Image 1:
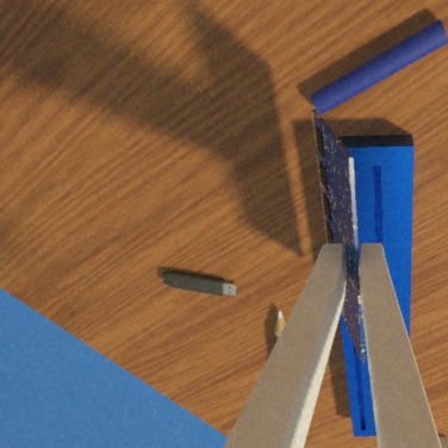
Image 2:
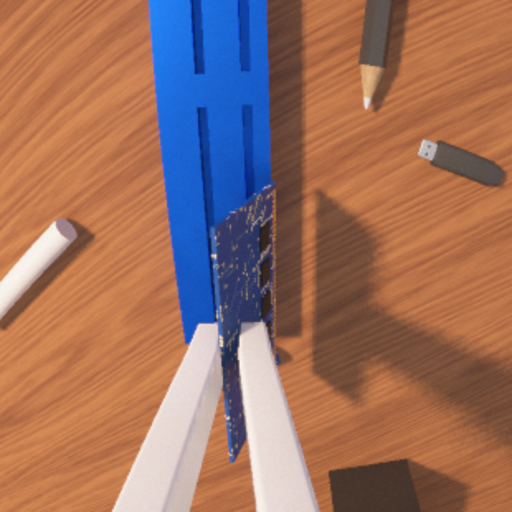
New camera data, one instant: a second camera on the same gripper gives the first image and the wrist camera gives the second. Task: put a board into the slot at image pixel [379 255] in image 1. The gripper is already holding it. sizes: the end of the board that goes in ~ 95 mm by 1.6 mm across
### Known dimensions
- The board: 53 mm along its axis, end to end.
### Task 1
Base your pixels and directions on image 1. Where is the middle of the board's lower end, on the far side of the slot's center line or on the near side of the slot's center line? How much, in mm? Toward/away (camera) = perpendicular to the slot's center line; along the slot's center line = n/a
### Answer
Near side, 23.9 mm

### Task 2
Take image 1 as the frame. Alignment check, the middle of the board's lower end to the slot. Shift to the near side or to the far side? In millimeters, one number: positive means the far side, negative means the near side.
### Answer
23.9

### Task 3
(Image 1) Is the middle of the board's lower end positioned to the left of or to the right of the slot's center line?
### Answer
Left

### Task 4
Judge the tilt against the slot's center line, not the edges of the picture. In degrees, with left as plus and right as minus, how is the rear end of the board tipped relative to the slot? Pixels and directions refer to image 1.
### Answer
-19°

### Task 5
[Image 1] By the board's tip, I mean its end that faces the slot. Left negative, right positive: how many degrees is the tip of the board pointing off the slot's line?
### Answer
-19°

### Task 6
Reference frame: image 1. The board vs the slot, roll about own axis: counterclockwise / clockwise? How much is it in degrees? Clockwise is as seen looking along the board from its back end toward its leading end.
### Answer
0 deg
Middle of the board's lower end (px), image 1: (324, 214)
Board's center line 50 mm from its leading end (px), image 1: (355, 275)
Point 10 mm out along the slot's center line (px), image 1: (379, 266)
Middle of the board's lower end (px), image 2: (274, 293)
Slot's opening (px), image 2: (210, 227)
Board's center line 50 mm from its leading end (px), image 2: (226, 360)
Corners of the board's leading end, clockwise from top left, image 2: (271, 187), (275, 188), (276, 379), (273, 378)
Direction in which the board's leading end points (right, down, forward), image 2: [0.33, -0.56, 0.76]
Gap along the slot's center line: 6.1 mm
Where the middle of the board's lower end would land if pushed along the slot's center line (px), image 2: (274, 286)
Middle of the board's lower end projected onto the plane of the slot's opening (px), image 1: (326, 208)

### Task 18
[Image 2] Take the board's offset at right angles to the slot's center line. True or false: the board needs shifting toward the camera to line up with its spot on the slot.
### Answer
True

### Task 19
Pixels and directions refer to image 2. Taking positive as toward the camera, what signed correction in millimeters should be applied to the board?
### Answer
+24.5 mm
